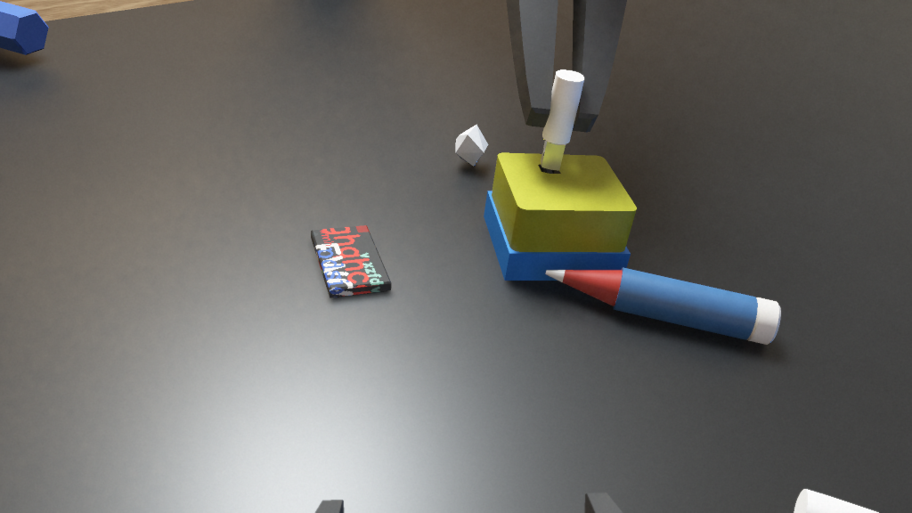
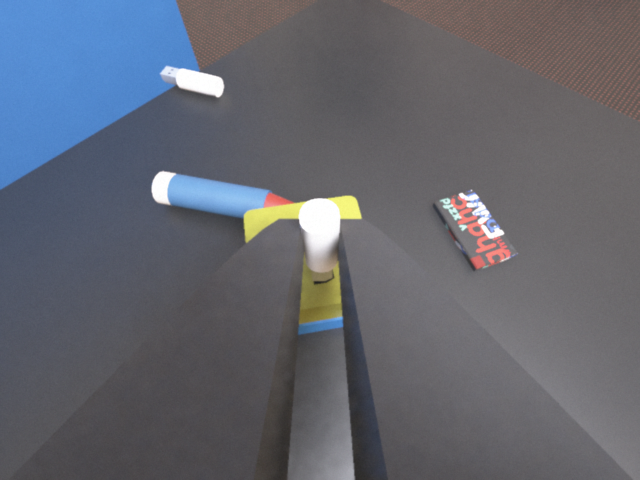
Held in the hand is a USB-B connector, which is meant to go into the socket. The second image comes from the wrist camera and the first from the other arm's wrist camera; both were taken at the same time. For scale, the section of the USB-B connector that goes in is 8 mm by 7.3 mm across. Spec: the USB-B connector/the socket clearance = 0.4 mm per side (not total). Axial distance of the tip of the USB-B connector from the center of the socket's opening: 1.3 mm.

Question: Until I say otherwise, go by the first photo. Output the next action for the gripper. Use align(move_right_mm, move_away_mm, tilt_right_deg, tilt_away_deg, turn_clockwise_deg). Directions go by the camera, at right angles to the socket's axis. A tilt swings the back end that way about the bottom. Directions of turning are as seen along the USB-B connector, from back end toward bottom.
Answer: align(0.0, -0.1, -1, 0, -10)
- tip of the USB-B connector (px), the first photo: (549, 165)
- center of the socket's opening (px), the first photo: (549, 168)
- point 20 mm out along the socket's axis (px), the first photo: (557, 123)
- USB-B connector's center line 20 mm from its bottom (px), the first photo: (559, 120)
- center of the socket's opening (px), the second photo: (322, 272)
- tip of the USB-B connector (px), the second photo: (322, 271)
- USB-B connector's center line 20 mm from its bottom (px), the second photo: (321, 247)
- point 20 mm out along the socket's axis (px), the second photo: (322, 248)
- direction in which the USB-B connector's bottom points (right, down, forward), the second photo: [0.03, 0.47, 0.88]
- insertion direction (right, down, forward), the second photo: [0.00, 0.47, 0.88]
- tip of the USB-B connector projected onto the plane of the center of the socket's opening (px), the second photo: (322, 272)
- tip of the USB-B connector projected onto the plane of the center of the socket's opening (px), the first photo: (549, 168)
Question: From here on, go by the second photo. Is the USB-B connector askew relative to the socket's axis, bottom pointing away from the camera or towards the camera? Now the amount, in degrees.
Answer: 0 deg
